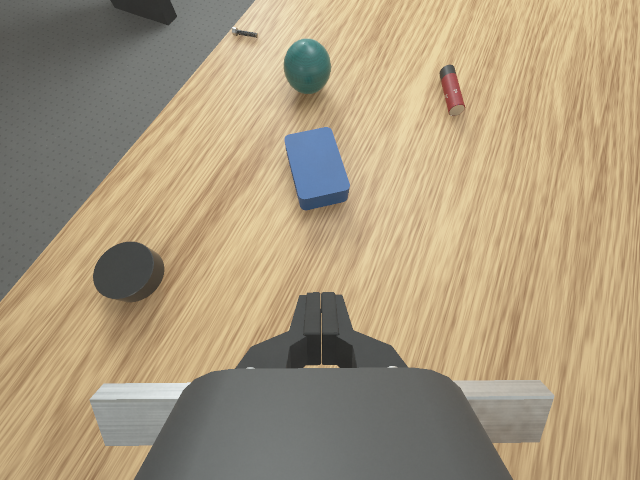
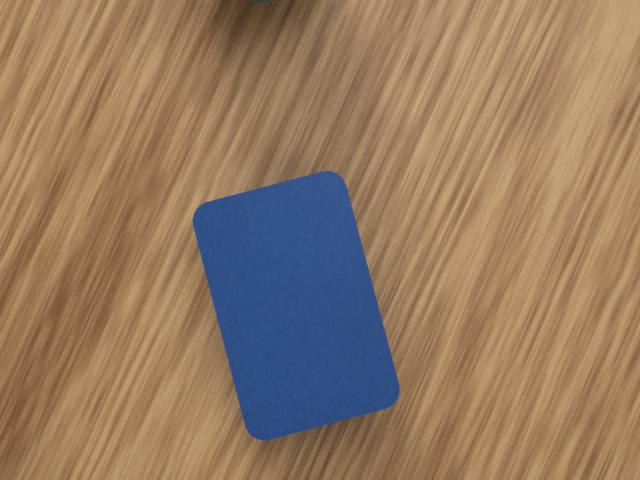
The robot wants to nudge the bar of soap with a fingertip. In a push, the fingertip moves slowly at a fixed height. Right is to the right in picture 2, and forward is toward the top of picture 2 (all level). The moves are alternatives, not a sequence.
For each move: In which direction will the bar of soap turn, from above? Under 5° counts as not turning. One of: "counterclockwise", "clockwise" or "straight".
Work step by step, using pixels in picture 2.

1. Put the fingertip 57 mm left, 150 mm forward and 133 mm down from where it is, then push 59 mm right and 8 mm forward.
Center of mass: [297, 302]
Path: [153, 348] to [323, 325]
Looking along the push, its line passes 9 mm right of the center of mass.
Pushing on the right turns it counterclockwise.
Answer: counterclockwise

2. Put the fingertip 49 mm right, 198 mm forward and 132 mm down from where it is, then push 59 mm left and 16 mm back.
Center of mass: [297, 302]
Path: [457, 212] to [288, 256]
Looking along the push, its line passes 16 mm right of the center of mass.
Pushing on the right turns it counterclockwise.
Answer: counterclockwise
